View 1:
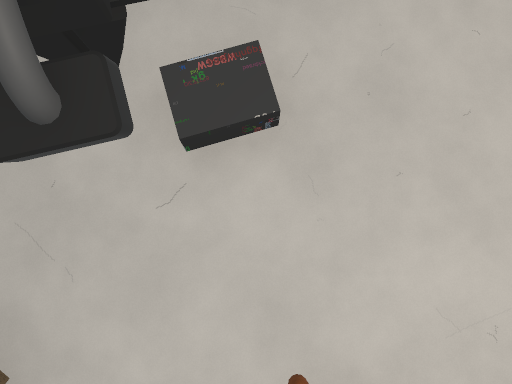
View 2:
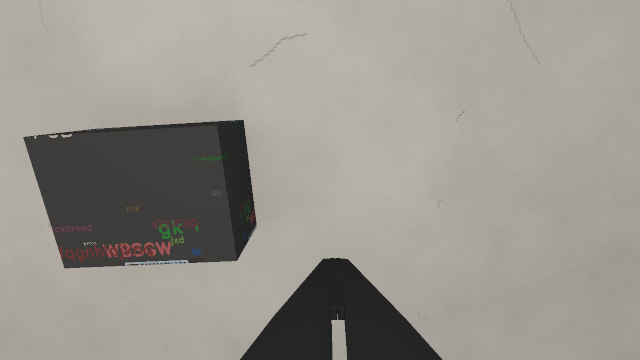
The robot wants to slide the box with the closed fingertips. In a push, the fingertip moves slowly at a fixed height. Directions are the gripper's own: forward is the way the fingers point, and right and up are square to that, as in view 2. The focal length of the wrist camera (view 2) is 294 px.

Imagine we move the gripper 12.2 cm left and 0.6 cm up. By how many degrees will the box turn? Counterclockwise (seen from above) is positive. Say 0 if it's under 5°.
0
